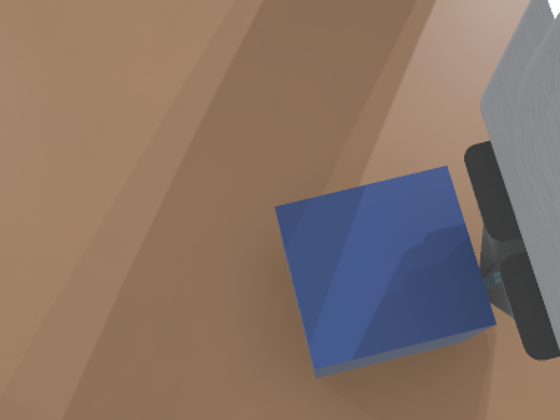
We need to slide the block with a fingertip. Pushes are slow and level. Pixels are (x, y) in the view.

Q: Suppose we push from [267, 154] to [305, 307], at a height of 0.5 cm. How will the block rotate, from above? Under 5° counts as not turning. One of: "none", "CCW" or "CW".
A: CCW

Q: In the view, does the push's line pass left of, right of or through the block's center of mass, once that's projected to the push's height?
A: Left of it

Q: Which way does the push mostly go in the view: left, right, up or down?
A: down
